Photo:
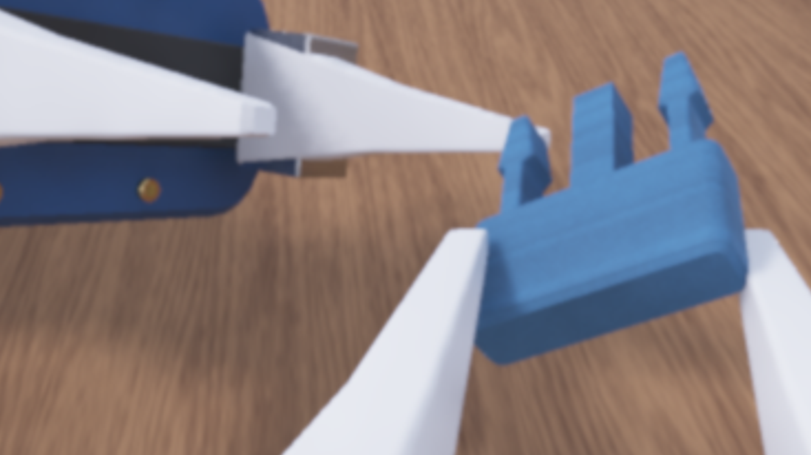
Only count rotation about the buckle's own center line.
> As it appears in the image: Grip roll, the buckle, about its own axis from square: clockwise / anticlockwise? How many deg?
anticlockwise, 26°

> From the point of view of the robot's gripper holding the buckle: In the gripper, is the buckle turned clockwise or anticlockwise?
anticlockwise

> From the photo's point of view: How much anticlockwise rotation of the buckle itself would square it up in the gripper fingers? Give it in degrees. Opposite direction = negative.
-26
